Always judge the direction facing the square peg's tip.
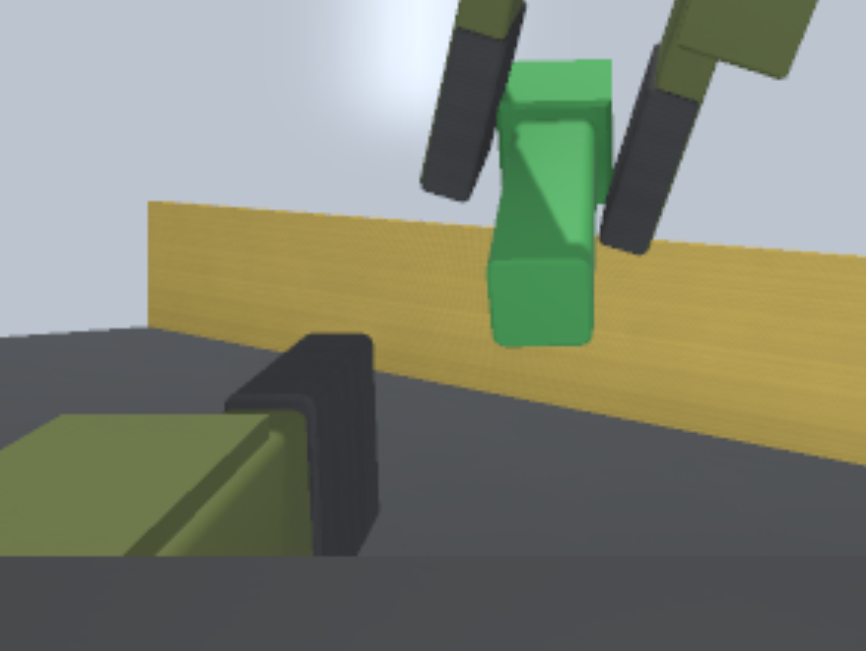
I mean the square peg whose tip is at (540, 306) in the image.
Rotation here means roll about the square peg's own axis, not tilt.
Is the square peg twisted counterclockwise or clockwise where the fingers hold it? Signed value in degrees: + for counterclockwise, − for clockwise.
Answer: 18
